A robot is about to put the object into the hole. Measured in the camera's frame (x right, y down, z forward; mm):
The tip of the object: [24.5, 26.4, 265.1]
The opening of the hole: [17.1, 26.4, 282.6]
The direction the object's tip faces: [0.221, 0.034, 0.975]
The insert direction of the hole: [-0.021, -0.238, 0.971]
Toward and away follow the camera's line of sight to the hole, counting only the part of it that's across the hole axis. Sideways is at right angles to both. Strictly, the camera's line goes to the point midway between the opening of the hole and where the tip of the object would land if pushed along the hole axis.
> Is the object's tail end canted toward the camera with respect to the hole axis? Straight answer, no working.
yes
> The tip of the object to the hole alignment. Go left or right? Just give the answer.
left
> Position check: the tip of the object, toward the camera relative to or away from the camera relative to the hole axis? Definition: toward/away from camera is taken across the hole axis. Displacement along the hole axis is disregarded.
toward
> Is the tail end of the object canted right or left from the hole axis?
left
